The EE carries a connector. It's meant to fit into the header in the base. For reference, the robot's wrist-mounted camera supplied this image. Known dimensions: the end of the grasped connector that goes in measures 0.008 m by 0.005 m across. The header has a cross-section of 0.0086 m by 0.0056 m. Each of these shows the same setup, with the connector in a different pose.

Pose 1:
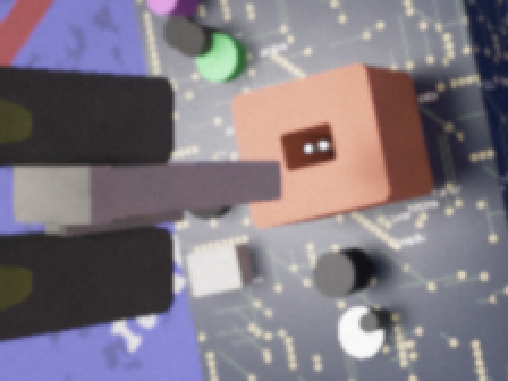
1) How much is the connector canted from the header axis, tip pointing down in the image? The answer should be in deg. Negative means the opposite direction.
0
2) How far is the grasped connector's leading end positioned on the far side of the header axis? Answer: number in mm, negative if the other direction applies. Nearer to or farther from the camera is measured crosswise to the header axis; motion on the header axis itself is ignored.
-2

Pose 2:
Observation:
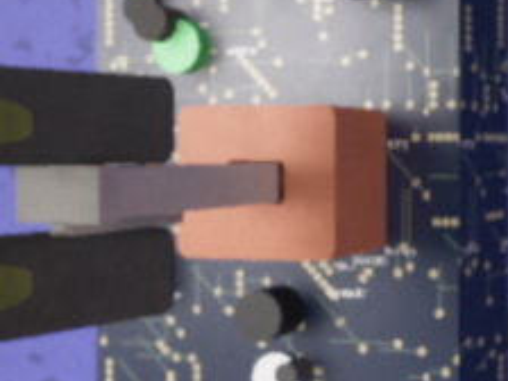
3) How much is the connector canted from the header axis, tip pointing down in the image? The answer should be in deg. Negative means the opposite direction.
0
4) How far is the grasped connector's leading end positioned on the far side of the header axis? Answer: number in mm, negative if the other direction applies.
0

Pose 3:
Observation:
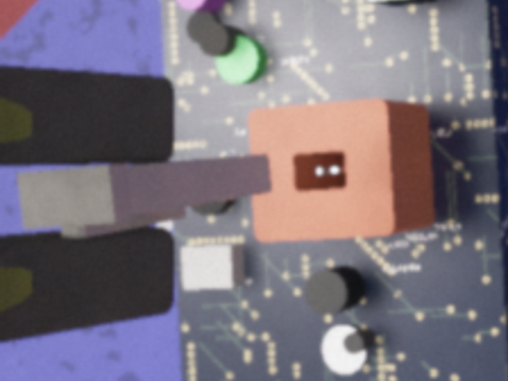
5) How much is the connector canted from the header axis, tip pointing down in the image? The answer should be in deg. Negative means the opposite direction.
-3
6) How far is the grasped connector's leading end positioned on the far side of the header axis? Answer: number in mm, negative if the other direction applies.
0

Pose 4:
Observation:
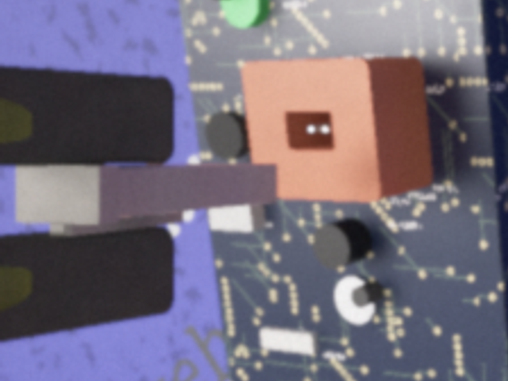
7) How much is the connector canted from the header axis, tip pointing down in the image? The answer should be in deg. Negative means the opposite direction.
7
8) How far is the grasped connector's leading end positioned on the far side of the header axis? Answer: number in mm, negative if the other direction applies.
-1

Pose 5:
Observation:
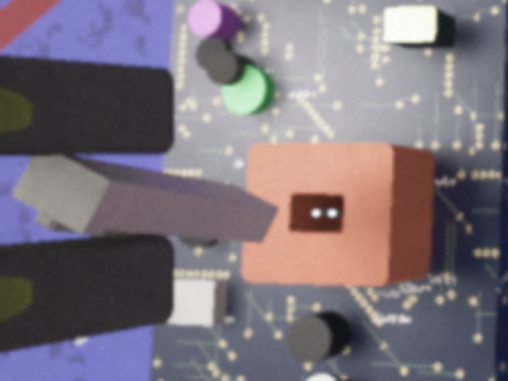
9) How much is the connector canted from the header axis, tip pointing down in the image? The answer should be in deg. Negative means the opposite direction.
7
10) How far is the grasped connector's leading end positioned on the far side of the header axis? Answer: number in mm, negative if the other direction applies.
1

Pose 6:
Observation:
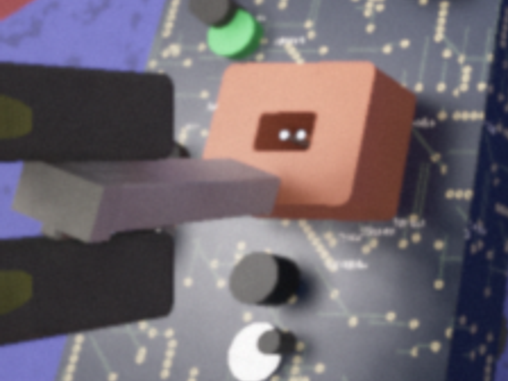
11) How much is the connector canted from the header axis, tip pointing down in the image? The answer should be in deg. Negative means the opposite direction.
-17

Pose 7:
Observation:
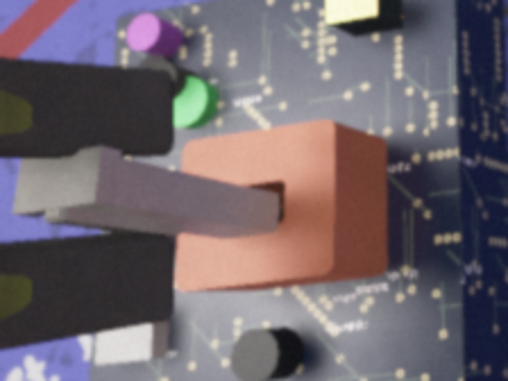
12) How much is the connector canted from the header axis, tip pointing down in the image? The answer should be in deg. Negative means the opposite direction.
3
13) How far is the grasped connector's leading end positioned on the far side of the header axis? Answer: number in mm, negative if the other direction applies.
0

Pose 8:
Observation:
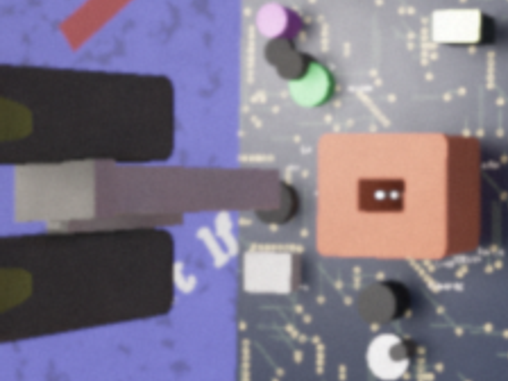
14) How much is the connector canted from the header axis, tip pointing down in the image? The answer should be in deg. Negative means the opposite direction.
2
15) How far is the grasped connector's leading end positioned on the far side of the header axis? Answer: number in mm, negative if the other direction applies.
0
